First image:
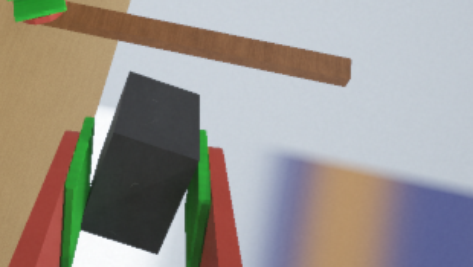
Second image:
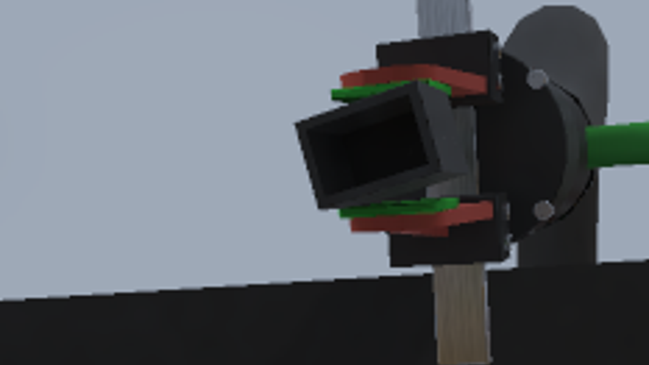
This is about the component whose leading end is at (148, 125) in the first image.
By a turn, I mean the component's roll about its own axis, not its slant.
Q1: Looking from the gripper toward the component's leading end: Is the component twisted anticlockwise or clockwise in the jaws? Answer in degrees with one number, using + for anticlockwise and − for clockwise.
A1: -12.8
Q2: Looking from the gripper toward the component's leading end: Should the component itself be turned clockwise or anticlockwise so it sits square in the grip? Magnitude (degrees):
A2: 12.8 degrees anticlockwise
